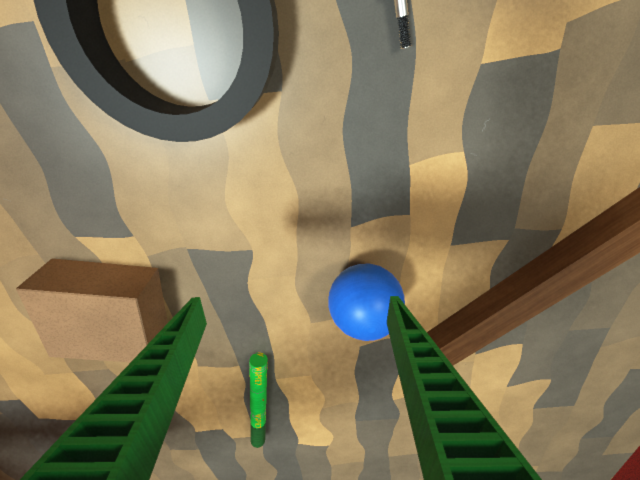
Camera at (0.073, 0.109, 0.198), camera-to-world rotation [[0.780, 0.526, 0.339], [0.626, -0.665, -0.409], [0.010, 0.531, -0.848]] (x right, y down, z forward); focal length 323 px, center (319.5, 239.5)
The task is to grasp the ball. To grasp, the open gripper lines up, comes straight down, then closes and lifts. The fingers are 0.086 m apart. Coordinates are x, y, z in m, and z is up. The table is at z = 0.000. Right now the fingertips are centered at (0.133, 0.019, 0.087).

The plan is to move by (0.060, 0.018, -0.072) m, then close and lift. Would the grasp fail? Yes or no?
Yes

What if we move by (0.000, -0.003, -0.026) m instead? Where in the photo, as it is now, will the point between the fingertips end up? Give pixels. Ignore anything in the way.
(295, 278)

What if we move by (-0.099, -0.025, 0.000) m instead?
(55, 233)

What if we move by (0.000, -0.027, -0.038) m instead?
(272, 291)

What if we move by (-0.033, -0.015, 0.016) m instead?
(208, 323)
